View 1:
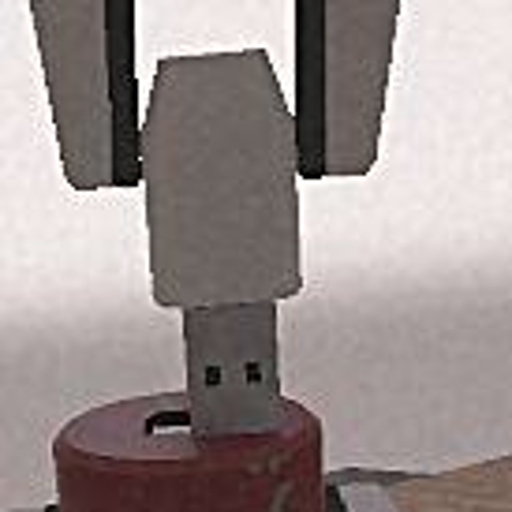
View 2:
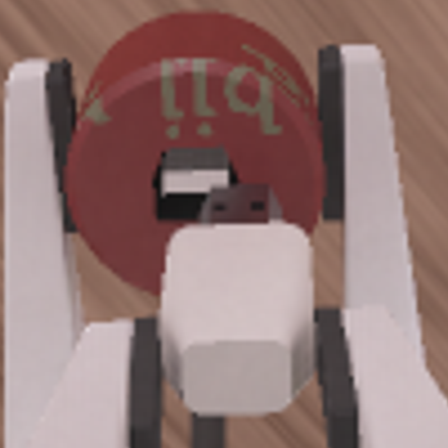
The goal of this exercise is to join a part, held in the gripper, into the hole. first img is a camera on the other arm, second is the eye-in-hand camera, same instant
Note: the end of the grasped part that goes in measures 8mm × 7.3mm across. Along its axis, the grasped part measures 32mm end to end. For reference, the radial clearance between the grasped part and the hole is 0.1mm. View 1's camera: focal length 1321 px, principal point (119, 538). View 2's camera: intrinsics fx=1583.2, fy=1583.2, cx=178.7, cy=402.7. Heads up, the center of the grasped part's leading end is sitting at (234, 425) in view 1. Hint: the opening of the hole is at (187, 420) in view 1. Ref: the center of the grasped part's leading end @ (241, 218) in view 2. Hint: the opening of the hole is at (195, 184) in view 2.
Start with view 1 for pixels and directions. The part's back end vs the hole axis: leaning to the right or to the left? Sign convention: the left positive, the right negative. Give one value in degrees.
0.4

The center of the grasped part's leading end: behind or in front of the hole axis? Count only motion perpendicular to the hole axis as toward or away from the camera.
In front

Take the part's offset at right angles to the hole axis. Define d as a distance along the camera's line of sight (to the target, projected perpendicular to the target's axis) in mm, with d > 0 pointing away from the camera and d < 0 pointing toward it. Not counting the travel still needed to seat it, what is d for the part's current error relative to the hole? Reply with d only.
-4

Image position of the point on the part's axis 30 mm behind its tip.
(212, 78)

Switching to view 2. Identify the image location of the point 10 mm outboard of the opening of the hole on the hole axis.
(192, 226)

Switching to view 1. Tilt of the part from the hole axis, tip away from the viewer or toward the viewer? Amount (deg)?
Away, 0.2°

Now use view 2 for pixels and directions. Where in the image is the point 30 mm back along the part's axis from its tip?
(236, 366)

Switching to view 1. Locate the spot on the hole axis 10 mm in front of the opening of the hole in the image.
(179, 314)

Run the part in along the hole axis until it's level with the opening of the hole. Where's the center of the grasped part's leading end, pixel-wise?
(234, 427)

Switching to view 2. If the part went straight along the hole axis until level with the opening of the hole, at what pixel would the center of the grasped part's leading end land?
(241, 217)
